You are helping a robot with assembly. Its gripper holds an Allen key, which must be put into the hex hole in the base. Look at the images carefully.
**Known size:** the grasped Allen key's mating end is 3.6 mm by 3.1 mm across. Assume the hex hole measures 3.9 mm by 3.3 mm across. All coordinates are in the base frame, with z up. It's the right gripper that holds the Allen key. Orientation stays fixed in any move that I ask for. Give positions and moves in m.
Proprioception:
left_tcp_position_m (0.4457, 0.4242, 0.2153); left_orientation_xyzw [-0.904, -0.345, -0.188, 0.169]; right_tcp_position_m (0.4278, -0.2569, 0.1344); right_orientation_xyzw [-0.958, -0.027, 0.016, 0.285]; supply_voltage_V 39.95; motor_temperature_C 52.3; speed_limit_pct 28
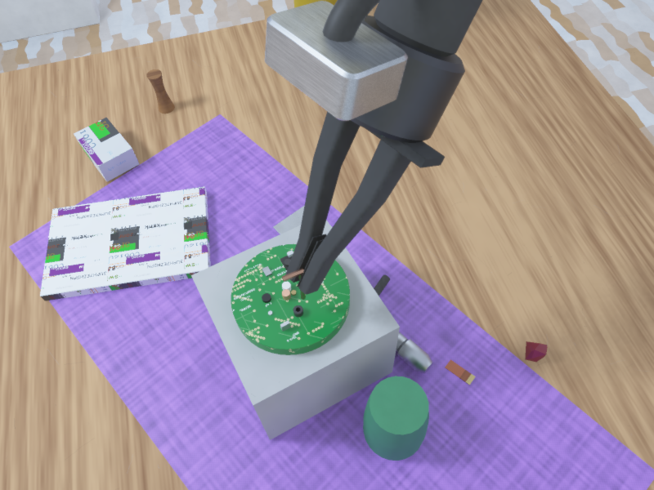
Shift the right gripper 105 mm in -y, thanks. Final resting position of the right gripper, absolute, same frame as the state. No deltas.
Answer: (0.4278, -0.3619, 0.1344)
